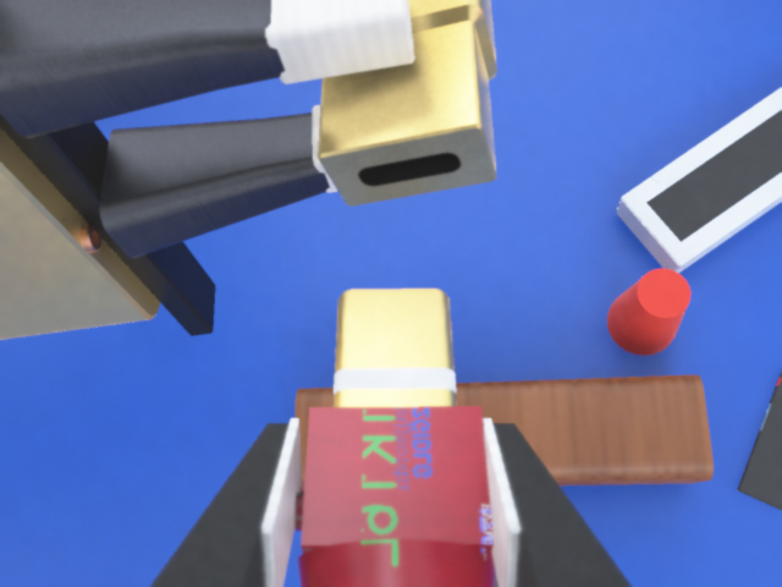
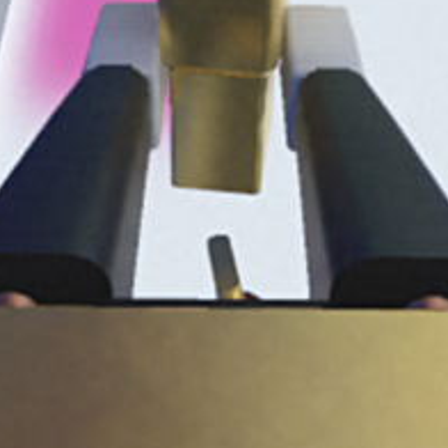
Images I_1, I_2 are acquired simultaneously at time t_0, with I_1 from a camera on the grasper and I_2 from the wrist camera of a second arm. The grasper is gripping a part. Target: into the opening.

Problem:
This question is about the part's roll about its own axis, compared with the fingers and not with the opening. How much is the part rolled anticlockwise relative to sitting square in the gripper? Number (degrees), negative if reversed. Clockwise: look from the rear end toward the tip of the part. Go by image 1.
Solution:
0

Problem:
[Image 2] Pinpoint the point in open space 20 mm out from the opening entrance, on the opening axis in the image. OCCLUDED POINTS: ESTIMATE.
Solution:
(223, 247)

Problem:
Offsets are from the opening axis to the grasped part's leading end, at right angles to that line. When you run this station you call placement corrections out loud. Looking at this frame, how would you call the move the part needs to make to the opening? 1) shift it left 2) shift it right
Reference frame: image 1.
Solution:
2

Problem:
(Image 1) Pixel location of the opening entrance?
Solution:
(409, 170)

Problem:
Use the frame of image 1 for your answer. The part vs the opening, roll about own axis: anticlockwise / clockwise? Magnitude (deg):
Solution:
Clockwise, 17°

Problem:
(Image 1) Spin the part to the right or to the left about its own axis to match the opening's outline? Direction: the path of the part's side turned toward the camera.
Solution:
Left

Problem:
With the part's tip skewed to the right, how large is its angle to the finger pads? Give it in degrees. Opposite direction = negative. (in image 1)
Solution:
-1

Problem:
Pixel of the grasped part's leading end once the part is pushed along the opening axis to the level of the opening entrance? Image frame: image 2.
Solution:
(225, 158)

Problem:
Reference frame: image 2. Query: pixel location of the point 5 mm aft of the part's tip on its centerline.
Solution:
(226, 282)

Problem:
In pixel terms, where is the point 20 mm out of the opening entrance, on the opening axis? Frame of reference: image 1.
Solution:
(411, 291)

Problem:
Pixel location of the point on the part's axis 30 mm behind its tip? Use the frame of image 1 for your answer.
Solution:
(396, 519)

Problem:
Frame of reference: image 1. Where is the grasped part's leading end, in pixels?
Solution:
(393, 298)

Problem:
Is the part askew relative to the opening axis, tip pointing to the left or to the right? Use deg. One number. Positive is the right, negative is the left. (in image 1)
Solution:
0

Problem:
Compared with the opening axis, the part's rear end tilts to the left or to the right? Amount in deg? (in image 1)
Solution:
0°

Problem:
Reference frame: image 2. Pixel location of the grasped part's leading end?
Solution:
(222, 261)

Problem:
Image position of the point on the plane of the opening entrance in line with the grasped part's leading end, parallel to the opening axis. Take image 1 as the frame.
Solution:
(392, 171)

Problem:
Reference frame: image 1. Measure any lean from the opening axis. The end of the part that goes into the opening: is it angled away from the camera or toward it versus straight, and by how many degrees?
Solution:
Away from the camera, 9°

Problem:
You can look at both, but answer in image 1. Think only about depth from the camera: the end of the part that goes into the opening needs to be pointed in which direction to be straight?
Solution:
Toward the camera

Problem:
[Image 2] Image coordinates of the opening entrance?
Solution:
(225, 149)

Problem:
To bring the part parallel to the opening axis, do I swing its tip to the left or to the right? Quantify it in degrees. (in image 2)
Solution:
Right, 9°

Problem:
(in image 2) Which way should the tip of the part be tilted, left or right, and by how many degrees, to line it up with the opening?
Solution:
Right, 9 degrees
